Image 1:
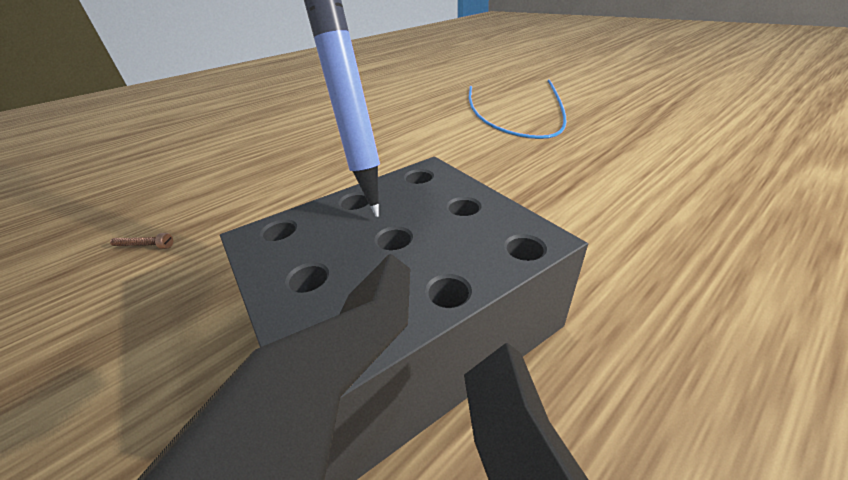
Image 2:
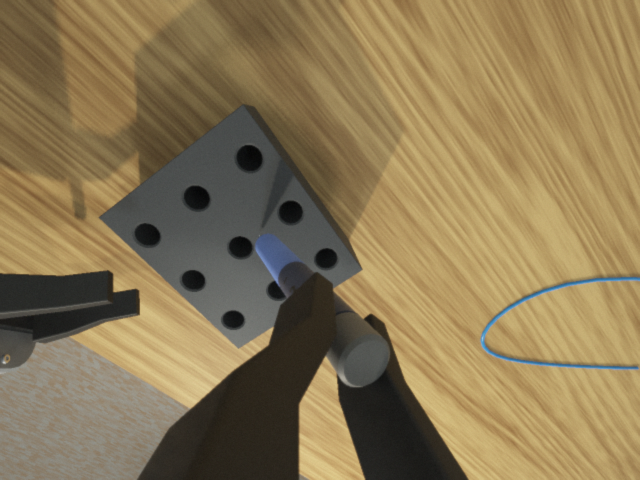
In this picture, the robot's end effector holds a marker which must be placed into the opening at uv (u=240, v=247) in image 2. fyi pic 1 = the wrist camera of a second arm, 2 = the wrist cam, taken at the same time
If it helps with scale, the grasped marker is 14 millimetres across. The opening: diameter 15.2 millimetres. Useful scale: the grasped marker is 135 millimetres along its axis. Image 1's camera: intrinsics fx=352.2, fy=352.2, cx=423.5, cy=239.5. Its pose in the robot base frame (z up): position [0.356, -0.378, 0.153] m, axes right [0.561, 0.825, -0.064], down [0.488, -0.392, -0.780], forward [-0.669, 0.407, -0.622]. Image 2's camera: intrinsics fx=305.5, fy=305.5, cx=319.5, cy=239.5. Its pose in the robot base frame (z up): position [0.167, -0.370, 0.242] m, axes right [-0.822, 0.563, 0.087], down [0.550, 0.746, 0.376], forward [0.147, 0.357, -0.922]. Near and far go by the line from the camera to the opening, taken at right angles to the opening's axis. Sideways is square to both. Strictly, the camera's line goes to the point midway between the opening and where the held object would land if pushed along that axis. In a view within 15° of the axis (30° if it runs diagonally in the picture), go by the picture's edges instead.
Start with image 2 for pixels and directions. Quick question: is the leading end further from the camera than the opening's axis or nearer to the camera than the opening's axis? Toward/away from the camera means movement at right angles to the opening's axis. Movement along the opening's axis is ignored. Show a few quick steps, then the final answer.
Image 2: leading end at (259,236), opening at (240,247)
Image 1: leading end at (377,216), opening at (393,237)
Let g be the gap along the axis, d the offset away from image 2's camera, and s the offset to the right in image 2
s ≈ 9.4 mm
In image 2 it looks -10.8 mm out along the axis: 0.43 g + 0.9 d - 0.05 s = -10.8
In image 1 it looks 11.3 mm out along the axis: 0.79 g - 0.31 d + 0.53 s = 11.3
Solving: g = 2.9 mm, d = -12.9 mm
Answer: Nearer

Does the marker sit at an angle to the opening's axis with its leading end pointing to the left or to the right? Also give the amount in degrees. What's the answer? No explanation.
Left, 13°

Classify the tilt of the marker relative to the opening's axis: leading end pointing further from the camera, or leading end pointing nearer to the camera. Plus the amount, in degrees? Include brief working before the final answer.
Leading end at (259,236)
50 mm back along its center line: (278,259)
If it were straight, that would be at (250,274)
The difference has a component of 20.3 px nearer to the camera
At about 1.85 px/mm, that's 20.3 / 1.85 = 11.0 mm
Its back end leans asin(11.0 / 50) = 13° that way, so its leading end points further from the camera
Answer: Further, 13°
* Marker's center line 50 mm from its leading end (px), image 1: (349,106)
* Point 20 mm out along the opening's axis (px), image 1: (388,200)
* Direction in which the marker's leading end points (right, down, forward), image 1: [0.19, 0.91, 0.37]
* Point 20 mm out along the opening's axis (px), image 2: (235,261)
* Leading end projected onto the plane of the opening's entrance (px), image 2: (260,234)
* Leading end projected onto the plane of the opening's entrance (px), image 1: (378,221)

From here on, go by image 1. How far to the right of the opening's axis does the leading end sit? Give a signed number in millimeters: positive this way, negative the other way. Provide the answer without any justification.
-6.0

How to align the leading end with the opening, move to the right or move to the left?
Right
